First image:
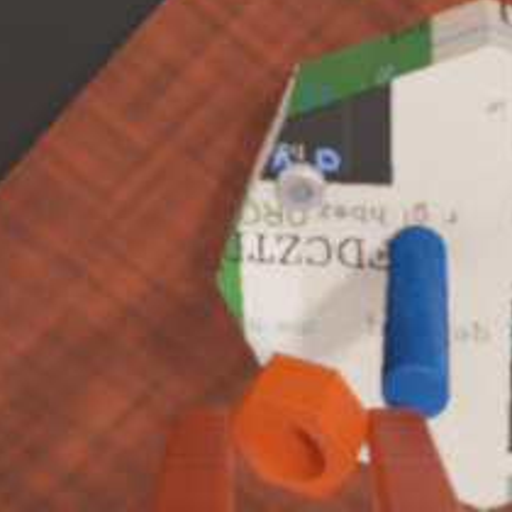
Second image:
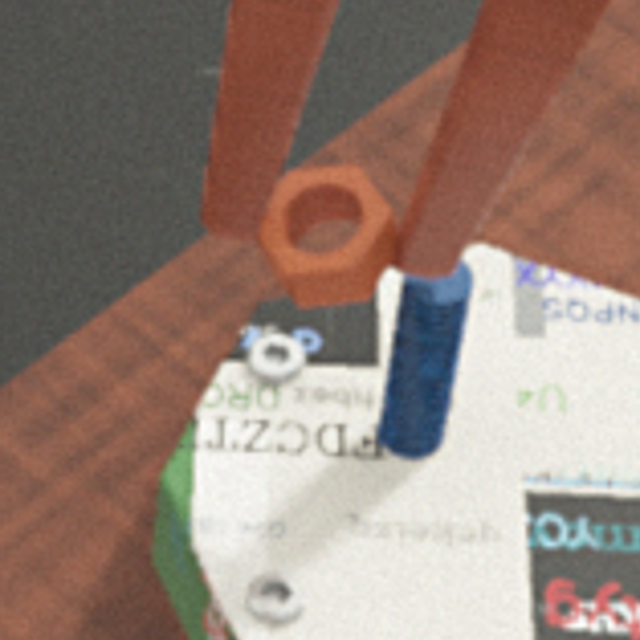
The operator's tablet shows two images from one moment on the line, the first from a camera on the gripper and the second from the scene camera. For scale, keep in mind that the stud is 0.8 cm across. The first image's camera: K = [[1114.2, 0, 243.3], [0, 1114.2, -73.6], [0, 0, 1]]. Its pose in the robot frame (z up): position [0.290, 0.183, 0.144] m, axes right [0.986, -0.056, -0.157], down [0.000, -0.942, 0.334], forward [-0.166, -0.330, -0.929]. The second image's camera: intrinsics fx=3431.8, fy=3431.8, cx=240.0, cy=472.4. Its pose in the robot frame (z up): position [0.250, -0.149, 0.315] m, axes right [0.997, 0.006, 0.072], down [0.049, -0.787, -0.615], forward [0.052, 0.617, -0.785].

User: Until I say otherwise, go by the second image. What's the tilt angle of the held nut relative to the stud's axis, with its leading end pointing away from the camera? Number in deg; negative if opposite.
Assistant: +10
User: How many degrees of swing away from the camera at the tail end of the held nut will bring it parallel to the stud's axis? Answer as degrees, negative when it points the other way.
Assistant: +10
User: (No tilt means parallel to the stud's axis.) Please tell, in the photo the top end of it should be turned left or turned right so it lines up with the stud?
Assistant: right
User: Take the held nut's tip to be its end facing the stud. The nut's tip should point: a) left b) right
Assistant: a
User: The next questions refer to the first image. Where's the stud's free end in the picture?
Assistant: (414, 395)
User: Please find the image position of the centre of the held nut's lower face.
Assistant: (310, 399)
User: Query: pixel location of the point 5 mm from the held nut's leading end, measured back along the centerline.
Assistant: (294, 435)
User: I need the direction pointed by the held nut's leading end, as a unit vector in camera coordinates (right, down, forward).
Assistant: [0.41, -0.45, 0.80]
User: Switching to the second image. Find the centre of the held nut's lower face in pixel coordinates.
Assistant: (334, 254)
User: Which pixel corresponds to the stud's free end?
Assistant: (438, 275)
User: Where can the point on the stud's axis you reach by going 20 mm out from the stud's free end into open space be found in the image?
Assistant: (462, 145)
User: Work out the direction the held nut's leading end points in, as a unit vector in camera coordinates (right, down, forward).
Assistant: [0.20, 0.49, 0.85]
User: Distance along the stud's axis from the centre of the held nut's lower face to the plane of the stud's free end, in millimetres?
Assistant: 2.1 mm
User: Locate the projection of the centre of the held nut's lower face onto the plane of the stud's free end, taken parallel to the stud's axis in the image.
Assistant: (332, 267)
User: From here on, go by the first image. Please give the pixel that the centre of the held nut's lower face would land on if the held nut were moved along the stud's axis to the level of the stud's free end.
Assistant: (312, 385)
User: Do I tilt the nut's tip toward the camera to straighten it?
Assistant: No.
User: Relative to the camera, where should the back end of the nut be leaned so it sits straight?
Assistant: Toward the camera
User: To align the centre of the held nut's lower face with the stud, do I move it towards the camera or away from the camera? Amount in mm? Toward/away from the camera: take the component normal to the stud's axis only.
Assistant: Towards, 0.7 mm
